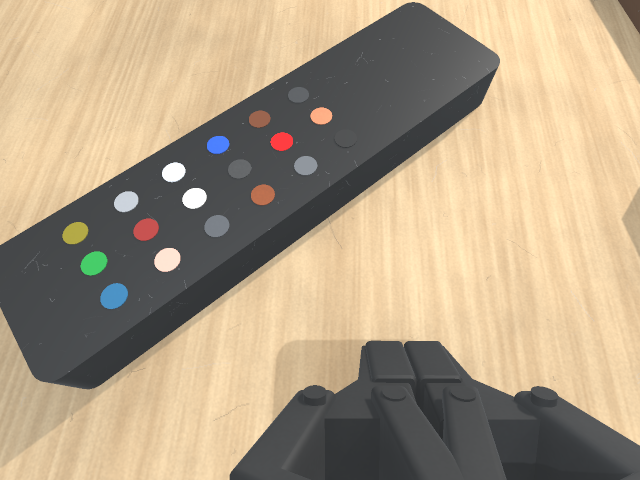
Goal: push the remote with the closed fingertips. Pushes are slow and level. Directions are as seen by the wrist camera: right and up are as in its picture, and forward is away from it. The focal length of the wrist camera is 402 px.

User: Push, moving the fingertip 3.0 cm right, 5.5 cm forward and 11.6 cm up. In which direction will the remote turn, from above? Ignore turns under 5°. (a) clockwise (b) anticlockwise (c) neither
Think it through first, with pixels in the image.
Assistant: The push goes from [402, 373] to [448, 32].
In the image, it goes mostly up.
The center of mass is at [275, 165].
The push's line passes right of the center of mass.
Pushing up, right of the center of mass, turns it counterclockwise.
Answer: b
